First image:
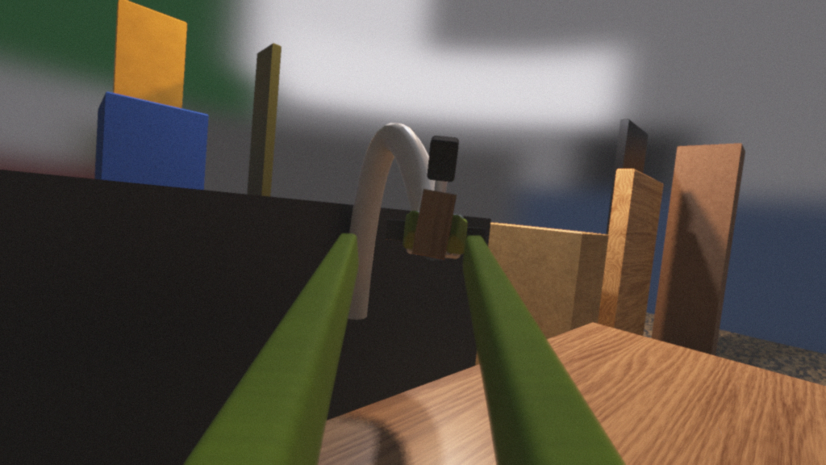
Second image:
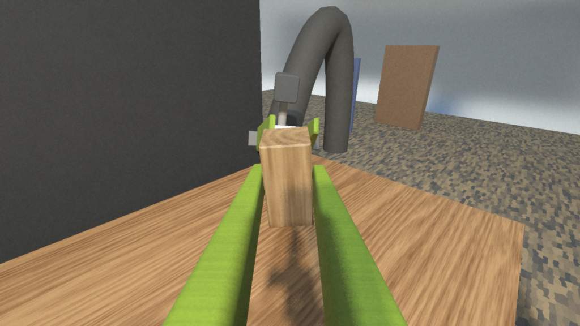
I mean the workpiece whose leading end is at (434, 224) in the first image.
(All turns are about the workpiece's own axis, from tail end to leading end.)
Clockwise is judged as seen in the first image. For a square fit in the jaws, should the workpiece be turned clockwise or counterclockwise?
counterclockwise

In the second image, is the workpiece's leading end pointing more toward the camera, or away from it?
away

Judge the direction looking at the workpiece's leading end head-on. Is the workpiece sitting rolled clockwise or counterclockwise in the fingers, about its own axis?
clockwise
